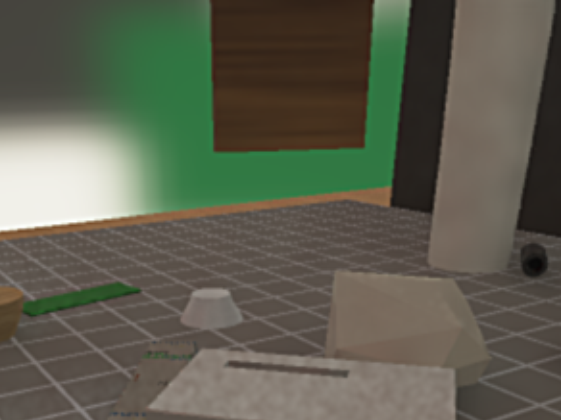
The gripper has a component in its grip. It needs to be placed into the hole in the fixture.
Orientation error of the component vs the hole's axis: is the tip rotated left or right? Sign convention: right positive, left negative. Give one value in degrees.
+0.5
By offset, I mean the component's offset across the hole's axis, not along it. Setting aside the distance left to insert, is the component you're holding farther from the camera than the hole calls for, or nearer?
Nearer
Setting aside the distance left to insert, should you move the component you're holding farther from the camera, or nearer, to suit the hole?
Farther
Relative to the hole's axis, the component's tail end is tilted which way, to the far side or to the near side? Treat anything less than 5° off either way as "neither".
neither
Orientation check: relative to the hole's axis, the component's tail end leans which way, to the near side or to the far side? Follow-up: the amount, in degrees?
3.5° to the far side
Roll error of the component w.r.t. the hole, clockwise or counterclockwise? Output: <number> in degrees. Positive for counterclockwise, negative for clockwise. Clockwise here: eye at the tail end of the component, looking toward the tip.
+26.1
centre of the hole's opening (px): [285, 368]
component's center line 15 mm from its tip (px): [290, 76]
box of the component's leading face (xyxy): [213, 148, 364, 153]
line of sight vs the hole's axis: 68.8°
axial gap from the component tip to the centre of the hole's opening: 57 mm
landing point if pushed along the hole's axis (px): [282, 376]
